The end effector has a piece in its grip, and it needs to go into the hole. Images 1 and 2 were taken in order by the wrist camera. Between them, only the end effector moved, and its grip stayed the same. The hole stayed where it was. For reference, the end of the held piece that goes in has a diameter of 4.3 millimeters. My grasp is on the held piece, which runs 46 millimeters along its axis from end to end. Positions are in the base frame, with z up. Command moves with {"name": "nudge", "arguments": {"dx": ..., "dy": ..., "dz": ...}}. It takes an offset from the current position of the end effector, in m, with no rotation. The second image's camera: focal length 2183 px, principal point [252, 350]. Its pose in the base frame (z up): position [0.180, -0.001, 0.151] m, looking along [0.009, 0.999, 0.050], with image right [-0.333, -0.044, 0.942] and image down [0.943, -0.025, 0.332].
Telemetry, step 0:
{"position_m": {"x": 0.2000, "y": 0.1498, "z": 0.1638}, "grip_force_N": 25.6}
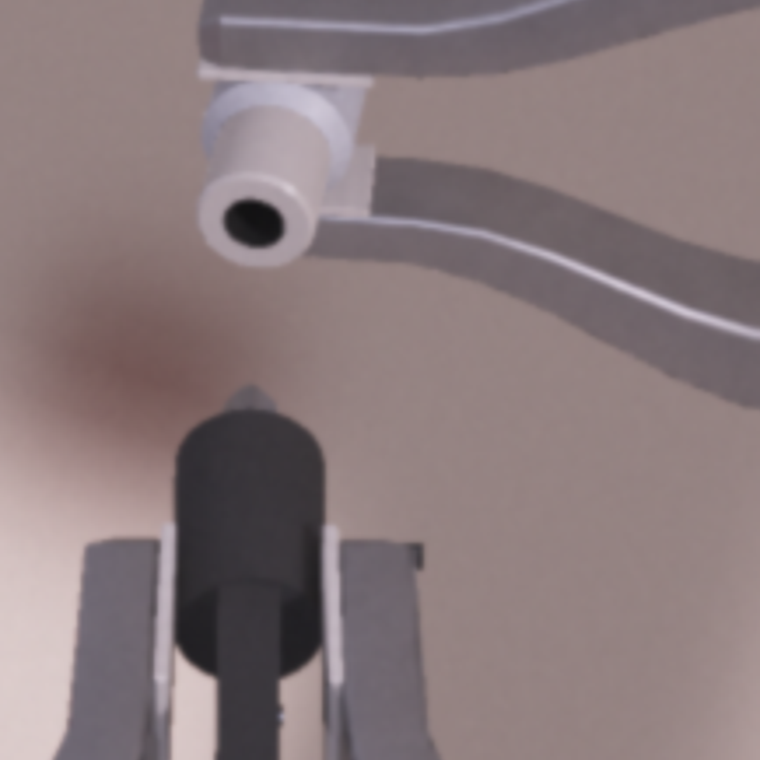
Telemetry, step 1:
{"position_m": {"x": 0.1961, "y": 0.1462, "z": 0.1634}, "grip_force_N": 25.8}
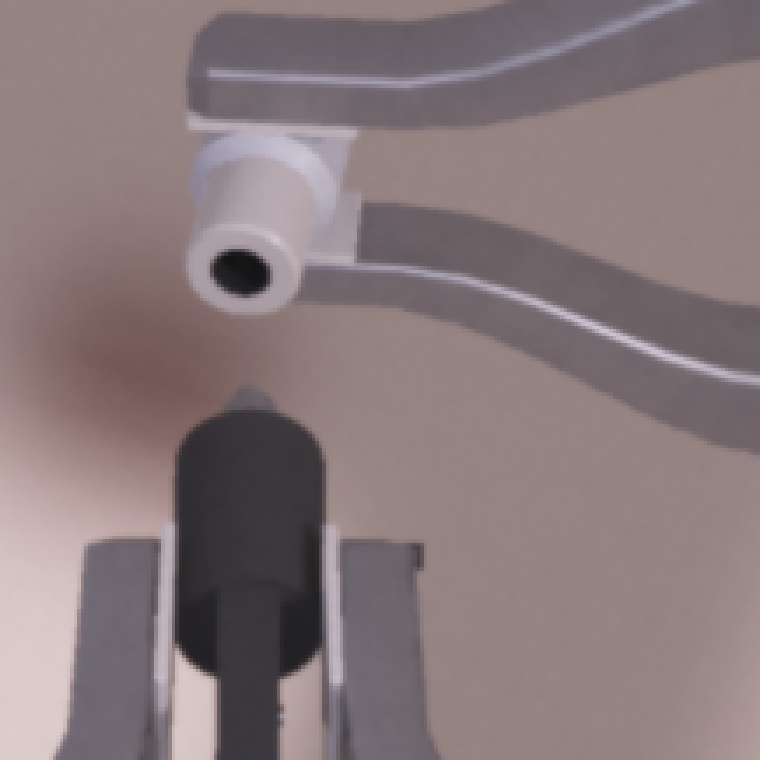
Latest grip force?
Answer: 25.8 N

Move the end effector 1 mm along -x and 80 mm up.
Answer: {"name": "nudge", "arguments": {"dx": -0.0010, "dy": 0.0000, "dz": 0.0800}}
